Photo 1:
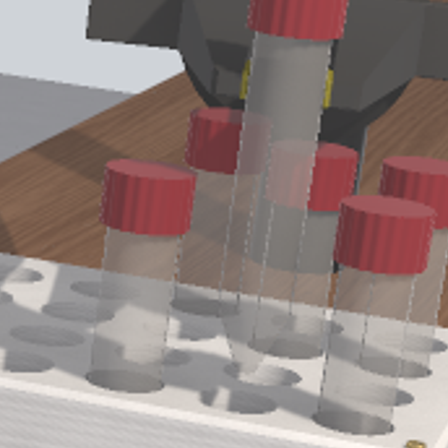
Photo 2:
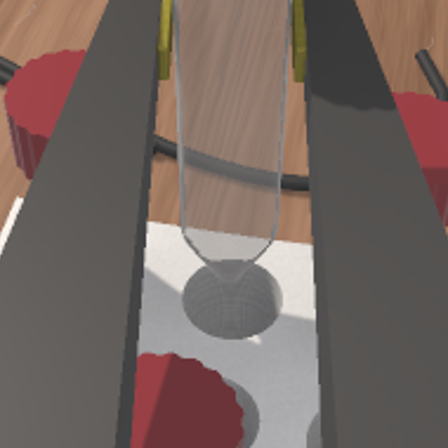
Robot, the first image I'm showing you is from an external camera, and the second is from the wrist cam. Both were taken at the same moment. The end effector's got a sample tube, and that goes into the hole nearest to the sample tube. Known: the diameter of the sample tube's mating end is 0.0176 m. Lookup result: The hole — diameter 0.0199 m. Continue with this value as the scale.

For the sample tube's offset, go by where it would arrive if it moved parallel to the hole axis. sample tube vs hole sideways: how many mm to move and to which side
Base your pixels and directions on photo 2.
0.8 mm, right
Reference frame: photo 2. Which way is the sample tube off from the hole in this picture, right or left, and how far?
Left, 0.8 mm
